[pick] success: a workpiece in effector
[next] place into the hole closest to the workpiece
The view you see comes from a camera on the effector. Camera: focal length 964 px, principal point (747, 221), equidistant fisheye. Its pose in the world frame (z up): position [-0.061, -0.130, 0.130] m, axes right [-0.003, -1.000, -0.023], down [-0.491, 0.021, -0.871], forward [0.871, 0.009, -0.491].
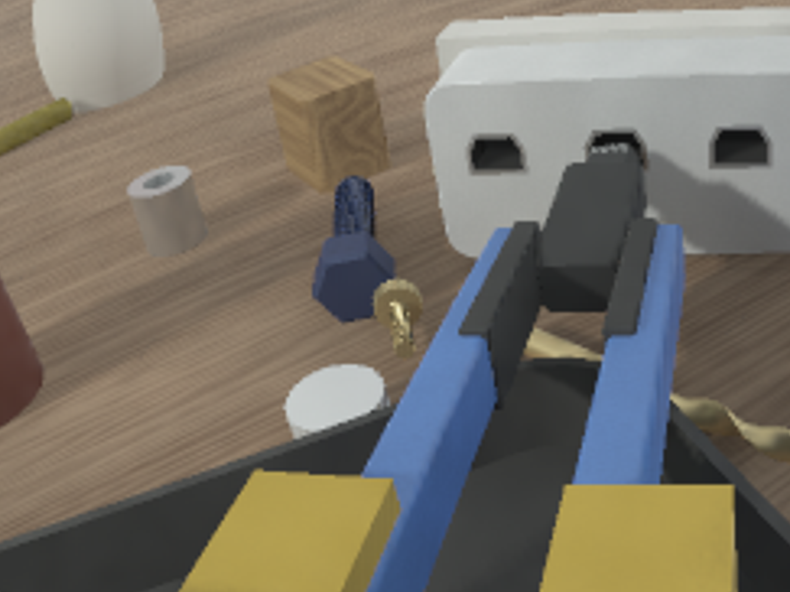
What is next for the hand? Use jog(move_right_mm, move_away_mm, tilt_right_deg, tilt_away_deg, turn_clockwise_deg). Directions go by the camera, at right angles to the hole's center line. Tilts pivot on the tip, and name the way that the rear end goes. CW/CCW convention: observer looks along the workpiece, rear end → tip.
jog(-0.1, -0.1, 0, 0, 0)
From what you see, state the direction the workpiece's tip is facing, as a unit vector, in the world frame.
[1.00, 0.00, 0.00]
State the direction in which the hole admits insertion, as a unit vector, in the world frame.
[1.00, 0.00, 0.00]
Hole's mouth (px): (615, 150)
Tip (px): (613, 161)
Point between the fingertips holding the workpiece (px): (588, 255)
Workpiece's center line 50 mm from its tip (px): (581, 277)
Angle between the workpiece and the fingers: 6°
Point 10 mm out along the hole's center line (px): (610, 169)
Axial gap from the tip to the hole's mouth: 6 mm
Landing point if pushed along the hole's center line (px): (615, 151)
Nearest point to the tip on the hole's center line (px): (612, 160)
